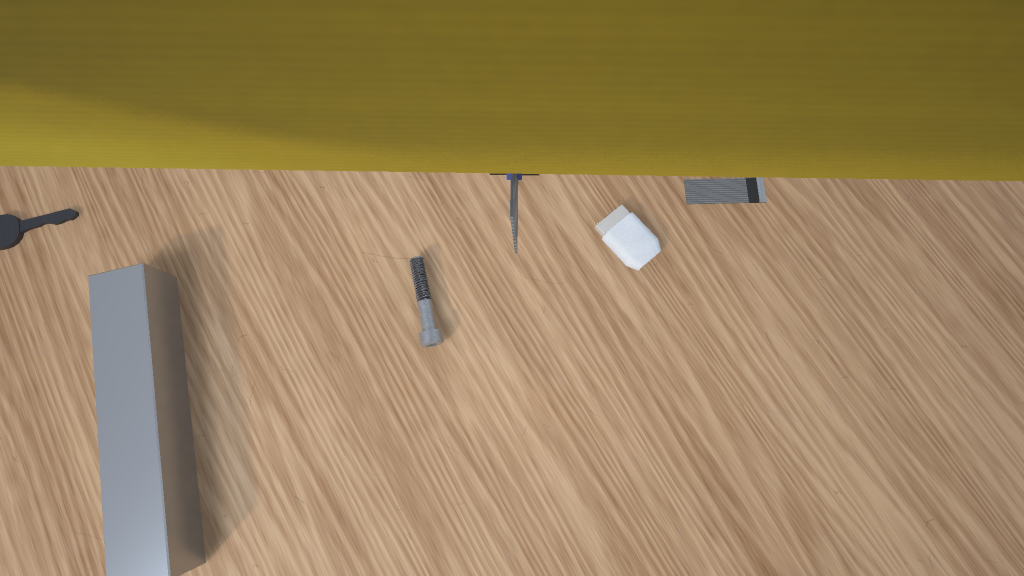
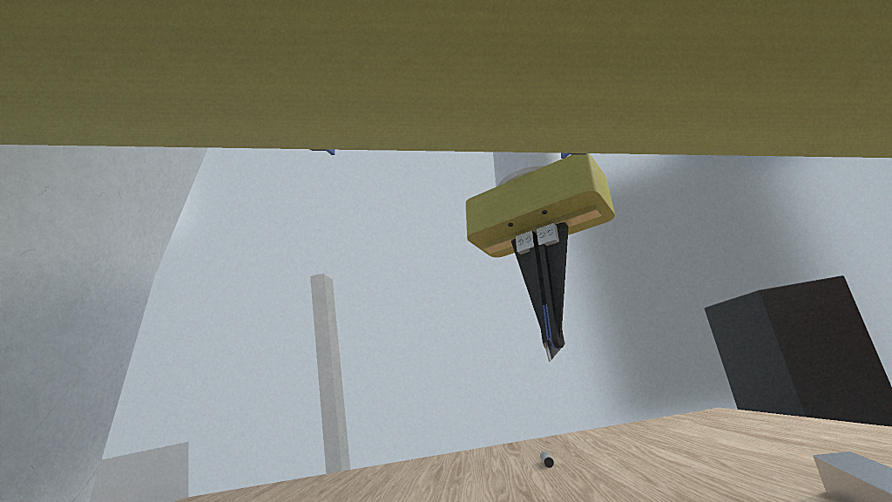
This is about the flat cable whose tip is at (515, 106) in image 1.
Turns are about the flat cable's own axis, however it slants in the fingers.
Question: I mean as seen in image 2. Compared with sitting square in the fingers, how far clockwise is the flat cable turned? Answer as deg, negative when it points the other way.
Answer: 5.2
